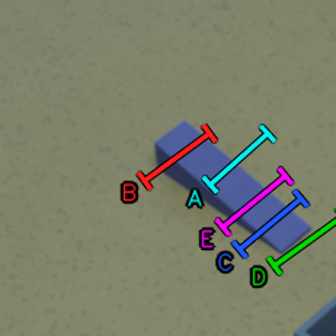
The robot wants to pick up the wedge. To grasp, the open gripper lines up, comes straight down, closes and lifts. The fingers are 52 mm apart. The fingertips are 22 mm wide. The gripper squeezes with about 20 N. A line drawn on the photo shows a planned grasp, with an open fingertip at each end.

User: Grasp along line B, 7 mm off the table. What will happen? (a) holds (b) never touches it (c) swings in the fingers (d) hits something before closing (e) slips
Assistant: a
